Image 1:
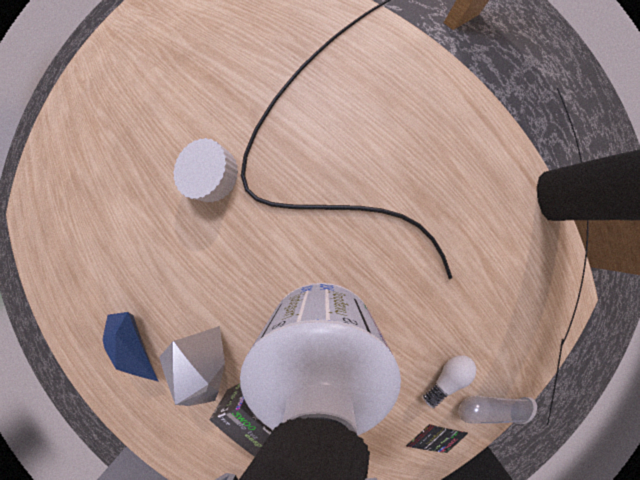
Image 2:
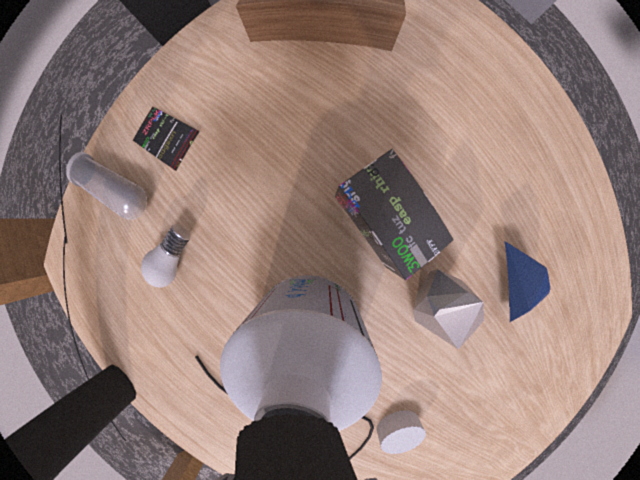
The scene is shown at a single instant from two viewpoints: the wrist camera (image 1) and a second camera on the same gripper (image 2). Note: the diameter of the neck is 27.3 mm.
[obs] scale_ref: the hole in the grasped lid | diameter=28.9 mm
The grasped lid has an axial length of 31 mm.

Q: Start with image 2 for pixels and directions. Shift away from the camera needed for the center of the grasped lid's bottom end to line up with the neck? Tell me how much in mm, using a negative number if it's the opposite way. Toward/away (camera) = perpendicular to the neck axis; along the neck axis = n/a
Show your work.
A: Image 2: leading end at x=289, y=443, neck at x=291, y=428
Image 1: leading end at x=318, y=451, neck at x=318, y=436
Let g be the gap along the axis, d the offset away from image 2's camera, and s the offset to the right in image 2
s ≈ 0.0 mm
In image 2 it looks 5.6 mm out along the axis: 0.77 g + 0.64 d = 5.6
In image 1 it looks 5.6 mm out along the axis: 0.77 g - 0.63 d - 0.09 s = 5.6
Solving: g = 7.3 mm, d = 0.0 mm
Answer: 0.0
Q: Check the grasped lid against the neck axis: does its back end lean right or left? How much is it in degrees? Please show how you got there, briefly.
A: Leading end at x=289, y=443
10 mm back along its center line: x=292, y=467
If it were straight, that would be at x=285, y=466
The difference has a component of 7.5 px right
At about 3.41 px/mm, that's 7.5 / 3.41 = 2.2 mm
Its back end leans asin(2.2 / 10) = 13° that way, so its leading end points left
Answer: right, 13°
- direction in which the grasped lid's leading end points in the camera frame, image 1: [0.22, 0.05, 0.98]
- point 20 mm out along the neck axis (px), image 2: x=284, y=473
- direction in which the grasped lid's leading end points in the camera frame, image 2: [-0.21, -0.12, 0.97]
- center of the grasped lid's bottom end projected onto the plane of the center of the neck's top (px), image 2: x=291, y=428
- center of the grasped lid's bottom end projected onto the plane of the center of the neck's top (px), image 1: x=318, y=436
